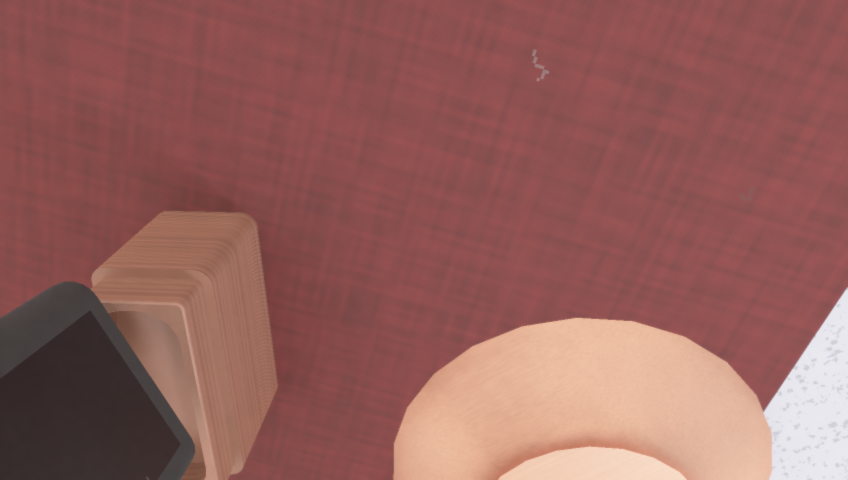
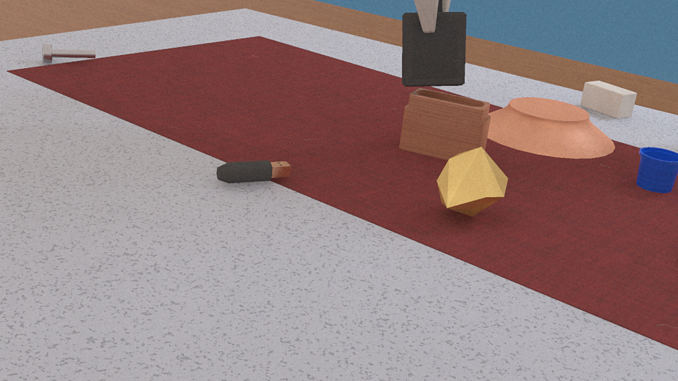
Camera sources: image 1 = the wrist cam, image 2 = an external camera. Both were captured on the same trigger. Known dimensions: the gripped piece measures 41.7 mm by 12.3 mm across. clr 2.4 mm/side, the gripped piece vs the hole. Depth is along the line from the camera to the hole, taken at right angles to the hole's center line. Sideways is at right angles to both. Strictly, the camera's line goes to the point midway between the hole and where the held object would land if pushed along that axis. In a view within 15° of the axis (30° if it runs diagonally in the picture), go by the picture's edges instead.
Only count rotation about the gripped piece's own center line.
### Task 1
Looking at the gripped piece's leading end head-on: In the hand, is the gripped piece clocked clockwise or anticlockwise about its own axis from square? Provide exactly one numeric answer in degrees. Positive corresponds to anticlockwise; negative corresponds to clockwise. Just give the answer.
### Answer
-25

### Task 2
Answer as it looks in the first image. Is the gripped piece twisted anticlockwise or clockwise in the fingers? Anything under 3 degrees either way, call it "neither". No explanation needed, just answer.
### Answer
Anticlockwise

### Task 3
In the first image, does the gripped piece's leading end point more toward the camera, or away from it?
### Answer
Away

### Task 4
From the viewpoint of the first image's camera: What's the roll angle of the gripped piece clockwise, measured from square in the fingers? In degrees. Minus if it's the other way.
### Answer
-25

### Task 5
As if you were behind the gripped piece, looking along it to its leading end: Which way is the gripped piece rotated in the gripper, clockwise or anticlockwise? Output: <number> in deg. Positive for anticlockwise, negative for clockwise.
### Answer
+25
